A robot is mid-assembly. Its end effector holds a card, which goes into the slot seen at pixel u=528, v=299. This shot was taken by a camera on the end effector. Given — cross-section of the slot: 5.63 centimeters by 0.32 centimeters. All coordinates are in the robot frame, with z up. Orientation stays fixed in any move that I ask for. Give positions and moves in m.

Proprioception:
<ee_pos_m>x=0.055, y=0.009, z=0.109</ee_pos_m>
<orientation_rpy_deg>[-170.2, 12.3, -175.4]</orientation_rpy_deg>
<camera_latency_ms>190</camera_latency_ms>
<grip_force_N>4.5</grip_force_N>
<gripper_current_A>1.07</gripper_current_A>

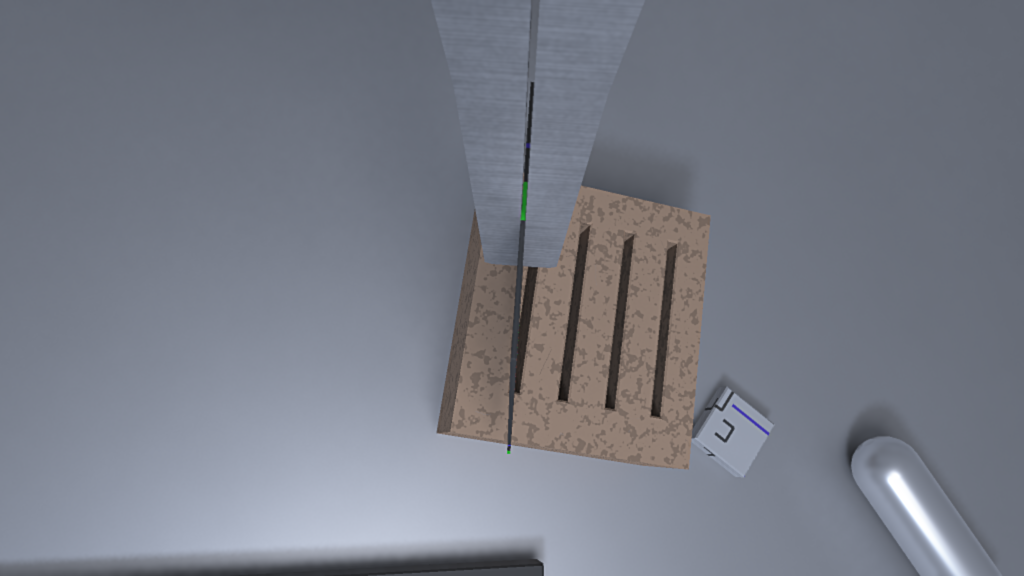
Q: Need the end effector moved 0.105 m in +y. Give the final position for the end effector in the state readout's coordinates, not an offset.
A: x=0.055, y=0.114, z=0.109
